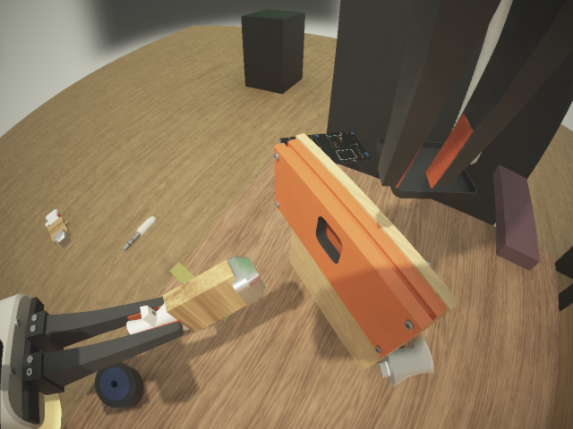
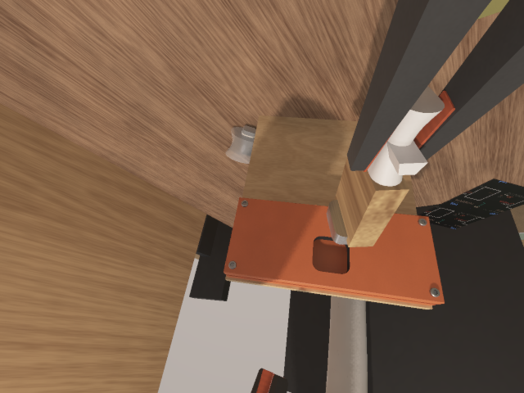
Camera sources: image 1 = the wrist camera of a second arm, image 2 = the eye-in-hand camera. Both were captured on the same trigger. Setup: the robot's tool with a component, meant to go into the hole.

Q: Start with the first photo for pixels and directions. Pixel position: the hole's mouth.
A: (328, 240)
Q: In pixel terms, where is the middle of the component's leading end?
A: (257, 272)
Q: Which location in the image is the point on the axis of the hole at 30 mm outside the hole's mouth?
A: (282, 261)
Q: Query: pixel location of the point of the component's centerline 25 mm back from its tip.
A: (217, 294)
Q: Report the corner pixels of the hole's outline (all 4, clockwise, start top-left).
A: (318, 212), (344, 244), (336, 267), (314, 237)
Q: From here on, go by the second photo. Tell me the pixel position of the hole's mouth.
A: (331, 254)
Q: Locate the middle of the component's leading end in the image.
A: (347, 231)
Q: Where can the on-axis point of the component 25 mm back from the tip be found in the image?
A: (360, 201)
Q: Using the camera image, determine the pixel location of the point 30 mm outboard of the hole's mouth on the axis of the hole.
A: (340, 240)
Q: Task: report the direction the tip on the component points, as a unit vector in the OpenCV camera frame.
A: [0.04, 0.64, 0.77]
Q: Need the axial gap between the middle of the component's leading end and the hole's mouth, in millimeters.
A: 44.6 mm
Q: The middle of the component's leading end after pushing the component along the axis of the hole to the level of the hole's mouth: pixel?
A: (331, 254)
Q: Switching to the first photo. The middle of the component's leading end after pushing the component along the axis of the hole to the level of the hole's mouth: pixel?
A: (327, 240)
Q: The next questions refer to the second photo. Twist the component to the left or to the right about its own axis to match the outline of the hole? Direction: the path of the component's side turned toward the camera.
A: Left
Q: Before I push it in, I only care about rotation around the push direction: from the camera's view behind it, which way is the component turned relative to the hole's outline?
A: Counterclockwise
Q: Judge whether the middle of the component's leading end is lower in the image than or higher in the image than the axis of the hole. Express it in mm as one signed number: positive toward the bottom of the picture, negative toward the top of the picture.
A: 0.1
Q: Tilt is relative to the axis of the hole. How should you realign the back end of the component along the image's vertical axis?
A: Tilt it down
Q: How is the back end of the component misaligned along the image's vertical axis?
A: Tilted up
